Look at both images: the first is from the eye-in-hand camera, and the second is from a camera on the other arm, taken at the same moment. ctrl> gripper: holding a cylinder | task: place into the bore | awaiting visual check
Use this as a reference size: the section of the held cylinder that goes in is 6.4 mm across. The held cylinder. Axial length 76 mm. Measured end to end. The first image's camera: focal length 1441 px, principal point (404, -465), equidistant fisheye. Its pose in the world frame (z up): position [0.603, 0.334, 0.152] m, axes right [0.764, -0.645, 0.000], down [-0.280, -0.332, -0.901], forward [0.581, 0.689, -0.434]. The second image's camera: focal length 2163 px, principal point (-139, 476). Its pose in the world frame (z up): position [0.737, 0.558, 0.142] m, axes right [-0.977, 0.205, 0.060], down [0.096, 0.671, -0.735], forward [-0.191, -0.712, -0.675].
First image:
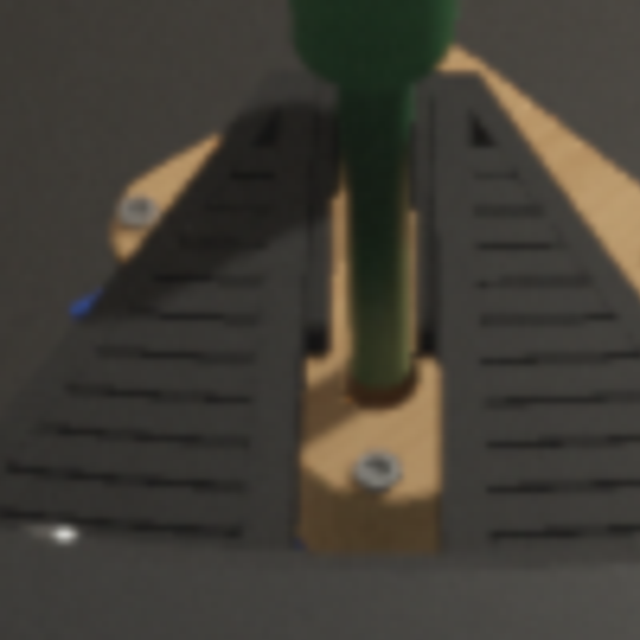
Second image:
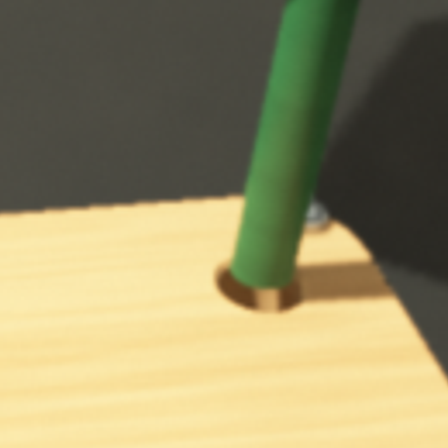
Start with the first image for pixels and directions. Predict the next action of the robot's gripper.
It's lined up and straight, so push it straight in.
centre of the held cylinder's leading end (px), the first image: (378, 363)
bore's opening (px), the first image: (377, 376)
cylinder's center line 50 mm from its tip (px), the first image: (373, 53)
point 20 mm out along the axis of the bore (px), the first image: (375, 275)
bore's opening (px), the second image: (261, 283)
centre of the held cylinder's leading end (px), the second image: (261, 269)
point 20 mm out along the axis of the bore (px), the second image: (300, 113)
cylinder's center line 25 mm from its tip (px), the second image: (312, 49)
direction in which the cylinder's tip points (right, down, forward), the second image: [-0.06, 0.74, 0.67]
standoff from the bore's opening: 2.0 mm
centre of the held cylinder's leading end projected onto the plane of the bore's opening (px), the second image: (258, 285)
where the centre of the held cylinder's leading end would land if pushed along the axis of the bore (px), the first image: (379, 372)

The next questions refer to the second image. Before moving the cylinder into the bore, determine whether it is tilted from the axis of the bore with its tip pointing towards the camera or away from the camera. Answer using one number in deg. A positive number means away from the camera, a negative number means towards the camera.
0
